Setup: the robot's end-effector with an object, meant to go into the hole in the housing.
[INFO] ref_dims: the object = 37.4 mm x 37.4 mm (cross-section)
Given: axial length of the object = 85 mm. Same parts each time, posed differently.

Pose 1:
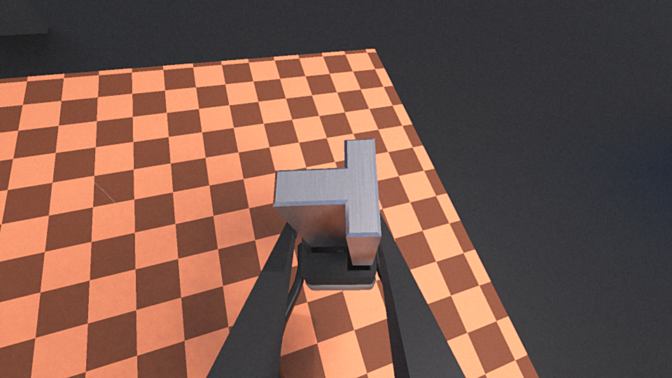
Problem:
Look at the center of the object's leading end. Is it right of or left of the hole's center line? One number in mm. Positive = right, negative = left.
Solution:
2.3
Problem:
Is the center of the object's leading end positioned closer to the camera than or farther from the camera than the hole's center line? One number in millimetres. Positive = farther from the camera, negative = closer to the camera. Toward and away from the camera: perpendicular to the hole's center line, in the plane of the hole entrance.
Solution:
-1.2
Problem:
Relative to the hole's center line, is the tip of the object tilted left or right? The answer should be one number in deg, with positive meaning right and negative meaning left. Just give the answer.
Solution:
2.3
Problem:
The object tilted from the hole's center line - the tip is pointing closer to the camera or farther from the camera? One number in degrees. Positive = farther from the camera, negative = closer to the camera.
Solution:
5.7

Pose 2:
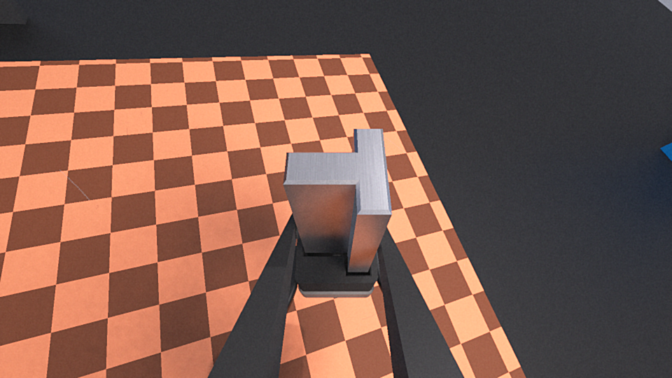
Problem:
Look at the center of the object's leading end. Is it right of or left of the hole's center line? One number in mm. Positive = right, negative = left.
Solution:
-0.1
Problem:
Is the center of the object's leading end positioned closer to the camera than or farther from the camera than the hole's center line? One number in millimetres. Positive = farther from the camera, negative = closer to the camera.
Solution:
0.0
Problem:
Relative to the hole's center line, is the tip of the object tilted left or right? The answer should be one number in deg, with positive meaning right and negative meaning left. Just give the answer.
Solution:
0.0
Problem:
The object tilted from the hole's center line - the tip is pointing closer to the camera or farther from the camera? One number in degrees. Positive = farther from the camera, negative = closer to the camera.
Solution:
-0.3

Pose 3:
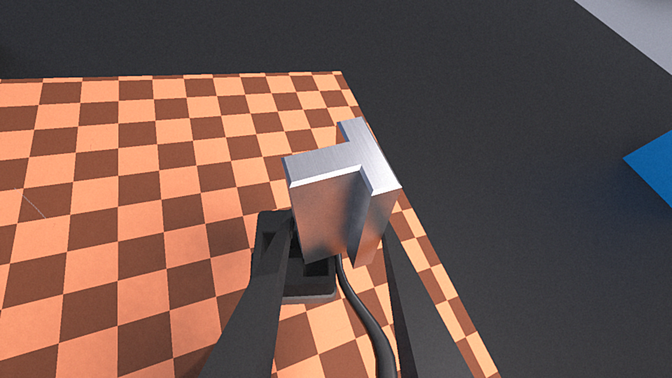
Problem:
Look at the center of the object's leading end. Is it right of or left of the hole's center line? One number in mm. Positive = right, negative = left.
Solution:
22.8
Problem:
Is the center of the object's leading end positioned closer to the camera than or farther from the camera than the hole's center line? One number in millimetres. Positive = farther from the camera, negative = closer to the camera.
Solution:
-4.1
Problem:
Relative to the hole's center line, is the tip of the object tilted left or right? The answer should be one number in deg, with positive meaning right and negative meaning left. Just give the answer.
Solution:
0.0
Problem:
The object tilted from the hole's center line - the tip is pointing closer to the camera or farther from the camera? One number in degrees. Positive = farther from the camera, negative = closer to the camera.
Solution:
0.0

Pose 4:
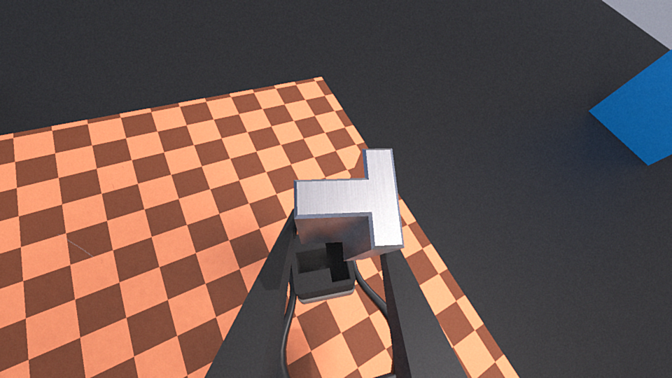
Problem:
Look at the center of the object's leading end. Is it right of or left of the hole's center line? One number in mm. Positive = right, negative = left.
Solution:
9.1
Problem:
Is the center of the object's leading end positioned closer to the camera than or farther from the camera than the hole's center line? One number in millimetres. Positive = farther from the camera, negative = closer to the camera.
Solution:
0.2
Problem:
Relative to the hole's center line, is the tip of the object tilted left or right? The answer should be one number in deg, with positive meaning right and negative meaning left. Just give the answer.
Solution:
-3.5
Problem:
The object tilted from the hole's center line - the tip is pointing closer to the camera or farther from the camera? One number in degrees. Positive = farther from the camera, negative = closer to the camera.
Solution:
12.5

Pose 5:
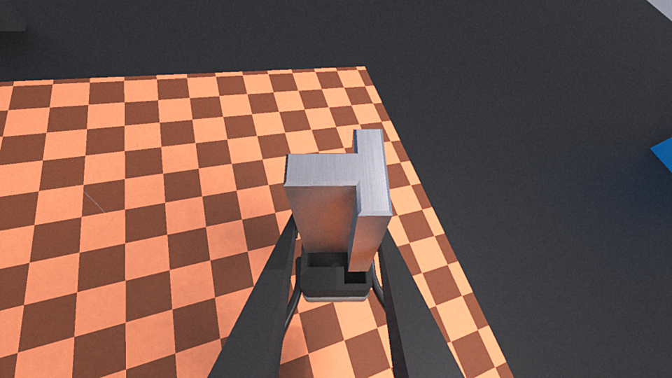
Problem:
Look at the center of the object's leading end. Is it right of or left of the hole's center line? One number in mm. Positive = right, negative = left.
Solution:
0.1
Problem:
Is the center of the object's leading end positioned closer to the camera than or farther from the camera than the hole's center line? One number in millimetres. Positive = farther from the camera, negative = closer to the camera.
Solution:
0.0
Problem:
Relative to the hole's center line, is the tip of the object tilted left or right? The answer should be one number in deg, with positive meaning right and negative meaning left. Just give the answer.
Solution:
0.2
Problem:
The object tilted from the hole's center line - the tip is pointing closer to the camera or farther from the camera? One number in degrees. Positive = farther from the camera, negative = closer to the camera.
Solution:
0.1

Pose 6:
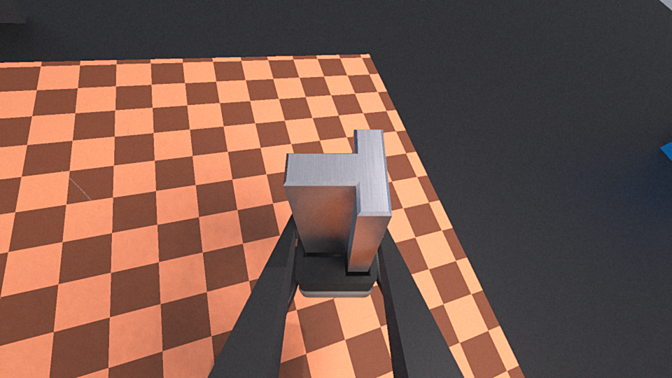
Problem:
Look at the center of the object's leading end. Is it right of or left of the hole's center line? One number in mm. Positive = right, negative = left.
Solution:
0.0
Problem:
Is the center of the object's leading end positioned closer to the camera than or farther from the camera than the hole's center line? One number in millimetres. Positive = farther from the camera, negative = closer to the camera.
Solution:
0.0
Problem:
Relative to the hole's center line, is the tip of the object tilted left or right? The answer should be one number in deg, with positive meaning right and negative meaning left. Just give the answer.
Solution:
0.0
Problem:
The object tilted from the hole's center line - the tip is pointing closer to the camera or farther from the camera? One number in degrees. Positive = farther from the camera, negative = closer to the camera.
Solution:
0.0

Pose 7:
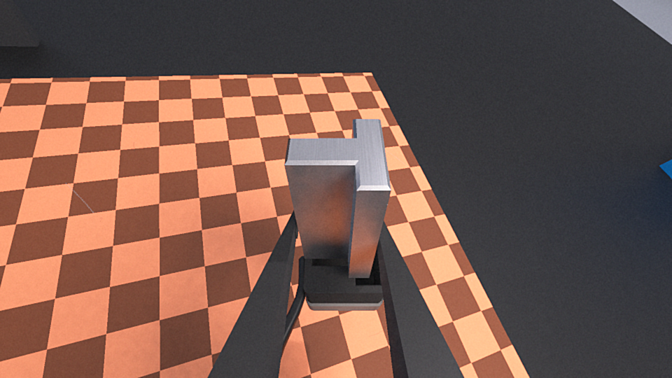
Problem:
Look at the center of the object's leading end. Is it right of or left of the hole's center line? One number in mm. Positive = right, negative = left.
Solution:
-5.7
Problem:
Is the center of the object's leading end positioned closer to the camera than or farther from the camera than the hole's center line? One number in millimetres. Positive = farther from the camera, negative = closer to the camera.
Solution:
0.9
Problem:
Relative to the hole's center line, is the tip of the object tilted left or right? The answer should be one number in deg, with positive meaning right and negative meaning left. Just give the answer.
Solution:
0.3
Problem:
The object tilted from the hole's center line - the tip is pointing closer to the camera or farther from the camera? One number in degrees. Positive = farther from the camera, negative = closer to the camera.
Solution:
-4.8

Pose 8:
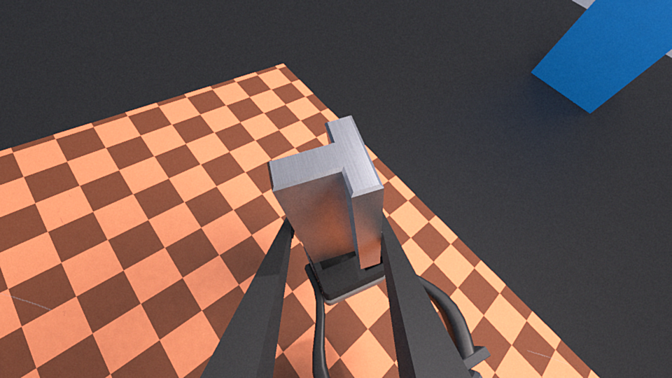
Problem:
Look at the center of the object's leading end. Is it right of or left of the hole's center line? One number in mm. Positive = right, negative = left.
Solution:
-3.1
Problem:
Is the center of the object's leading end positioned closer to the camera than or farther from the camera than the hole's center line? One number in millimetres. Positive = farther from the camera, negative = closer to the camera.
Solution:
-4.7
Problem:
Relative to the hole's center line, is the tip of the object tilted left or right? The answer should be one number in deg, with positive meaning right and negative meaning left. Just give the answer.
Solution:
6.8
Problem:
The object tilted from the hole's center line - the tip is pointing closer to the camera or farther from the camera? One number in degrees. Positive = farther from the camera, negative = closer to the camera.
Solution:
-2.9
